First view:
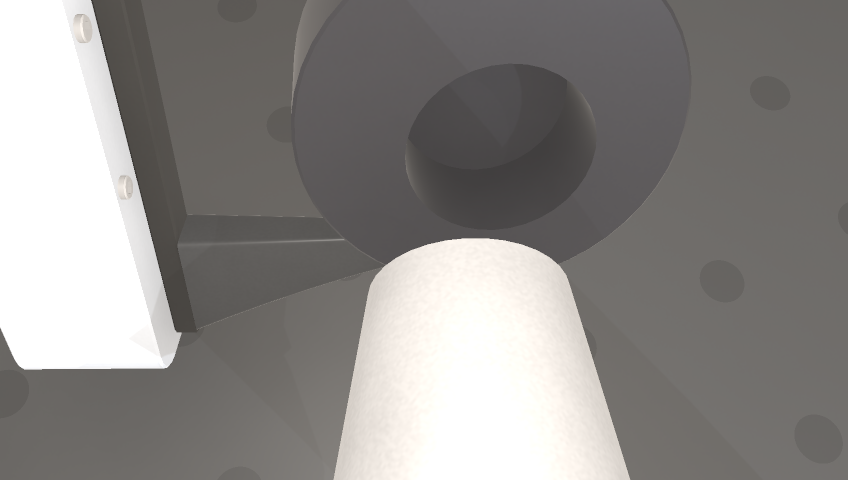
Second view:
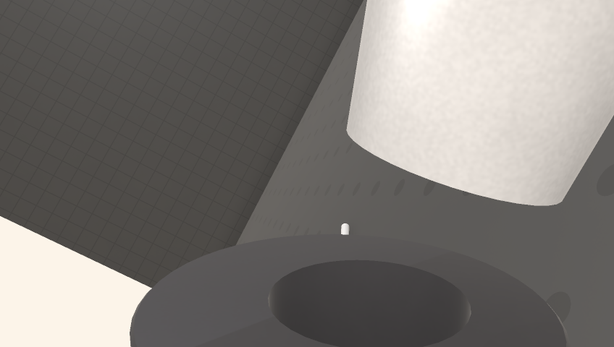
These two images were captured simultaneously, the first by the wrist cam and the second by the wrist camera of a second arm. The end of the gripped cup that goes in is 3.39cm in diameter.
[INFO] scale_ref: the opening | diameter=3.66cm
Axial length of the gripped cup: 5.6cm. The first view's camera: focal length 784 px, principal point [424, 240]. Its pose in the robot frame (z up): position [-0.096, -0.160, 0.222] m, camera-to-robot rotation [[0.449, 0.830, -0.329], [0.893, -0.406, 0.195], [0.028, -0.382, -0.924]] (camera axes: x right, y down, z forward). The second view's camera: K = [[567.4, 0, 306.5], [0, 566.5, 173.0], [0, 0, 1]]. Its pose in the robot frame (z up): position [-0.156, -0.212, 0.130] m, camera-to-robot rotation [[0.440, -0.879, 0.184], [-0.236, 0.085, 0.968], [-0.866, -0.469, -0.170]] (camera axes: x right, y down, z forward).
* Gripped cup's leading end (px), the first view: [468, 299]
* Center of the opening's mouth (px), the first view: [501, 153]
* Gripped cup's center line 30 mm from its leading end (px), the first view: [478, 473]
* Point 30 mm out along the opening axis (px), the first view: [535, 252]
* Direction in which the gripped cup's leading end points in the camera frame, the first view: [-0.01, -0.79, 0.61]
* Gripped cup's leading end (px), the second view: [451, 158]
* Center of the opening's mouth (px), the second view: [367, 297]
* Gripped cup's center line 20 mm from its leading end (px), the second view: [497, 30]
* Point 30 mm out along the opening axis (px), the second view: [373, 136]
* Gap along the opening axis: 28.3 mm
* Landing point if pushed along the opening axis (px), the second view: [439, 324]
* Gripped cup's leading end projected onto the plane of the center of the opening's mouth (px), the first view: [446, 202]

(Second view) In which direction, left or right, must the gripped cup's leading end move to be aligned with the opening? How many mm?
Left, 12.7 mm

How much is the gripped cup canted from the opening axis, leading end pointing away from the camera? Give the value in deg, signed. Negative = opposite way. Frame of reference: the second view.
2.0

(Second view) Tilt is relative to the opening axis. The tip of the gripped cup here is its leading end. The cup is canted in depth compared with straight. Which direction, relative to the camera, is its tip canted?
Away from the camera

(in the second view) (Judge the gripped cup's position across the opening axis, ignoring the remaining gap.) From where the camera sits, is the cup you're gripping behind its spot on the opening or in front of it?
In front

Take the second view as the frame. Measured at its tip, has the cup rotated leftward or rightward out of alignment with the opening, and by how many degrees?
Leftward, 14.8°

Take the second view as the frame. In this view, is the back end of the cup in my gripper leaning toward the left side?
No
